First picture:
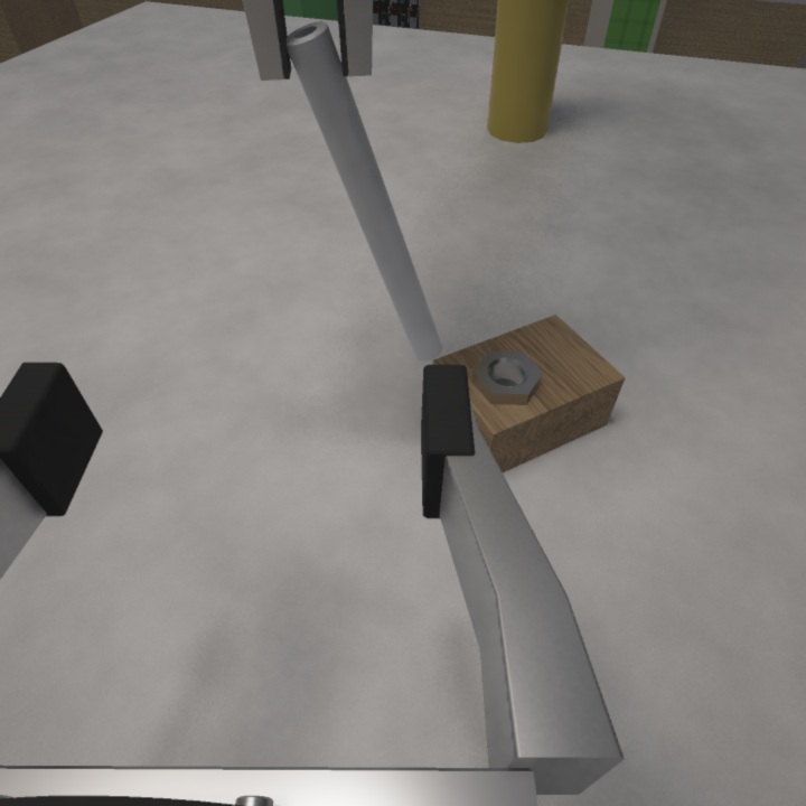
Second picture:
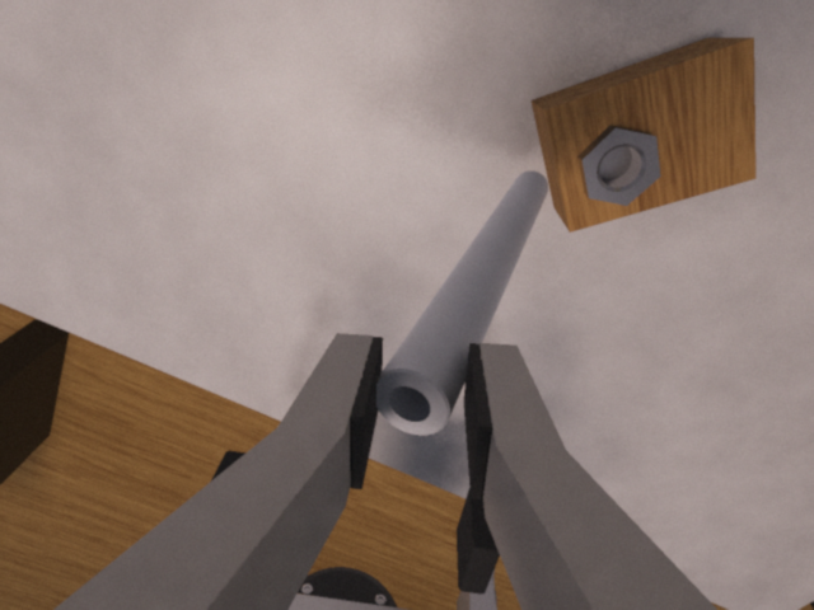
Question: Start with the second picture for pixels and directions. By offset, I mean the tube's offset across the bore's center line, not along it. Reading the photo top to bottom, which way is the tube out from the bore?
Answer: Toward the bottom
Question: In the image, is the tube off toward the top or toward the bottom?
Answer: Bottom
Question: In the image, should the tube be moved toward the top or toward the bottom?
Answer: Top
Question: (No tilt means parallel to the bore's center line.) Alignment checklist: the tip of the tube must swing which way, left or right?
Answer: left
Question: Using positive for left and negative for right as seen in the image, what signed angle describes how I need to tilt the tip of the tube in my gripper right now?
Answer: 17.0°
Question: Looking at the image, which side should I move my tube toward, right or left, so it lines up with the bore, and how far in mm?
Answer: Right, 40.6 mm
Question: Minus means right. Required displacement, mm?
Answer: -40.6 mm
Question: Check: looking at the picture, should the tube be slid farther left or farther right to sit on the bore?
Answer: Farther right
